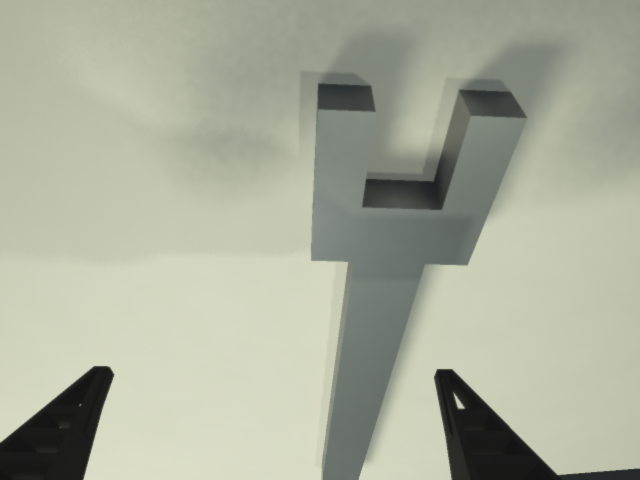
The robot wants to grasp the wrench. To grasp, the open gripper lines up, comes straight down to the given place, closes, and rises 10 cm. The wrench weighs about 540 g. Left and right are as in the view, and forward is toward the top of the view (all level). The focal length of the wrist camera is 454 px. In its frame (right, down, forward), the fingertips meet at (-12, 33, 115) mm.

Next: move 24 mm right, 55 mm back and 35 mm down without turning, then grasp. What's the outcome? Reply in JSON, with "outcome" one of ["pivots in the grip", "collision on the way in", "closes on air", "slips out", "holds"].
{"outcome": "holds"}

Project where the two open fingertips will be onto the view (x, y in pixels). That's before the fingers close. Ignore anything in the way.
(247, 360) and (455, 362)

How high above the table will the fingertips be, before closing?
6 mm
